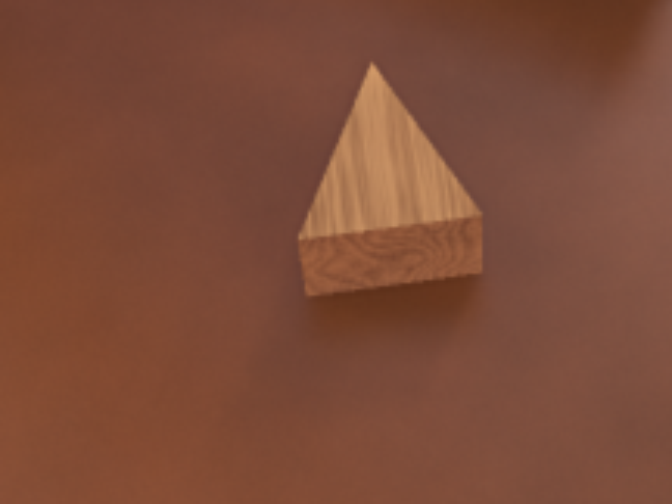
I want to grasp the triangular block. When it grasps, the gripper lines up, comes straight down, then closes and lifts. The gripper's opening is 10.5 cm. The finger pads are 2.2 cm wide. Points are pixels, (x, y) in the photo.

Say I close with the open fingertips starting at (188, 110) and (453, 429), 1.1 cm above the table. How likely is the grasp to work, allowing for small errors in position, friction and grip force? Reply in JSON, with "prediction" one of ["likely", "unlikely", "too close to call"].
{"prediction": "too close to call"}
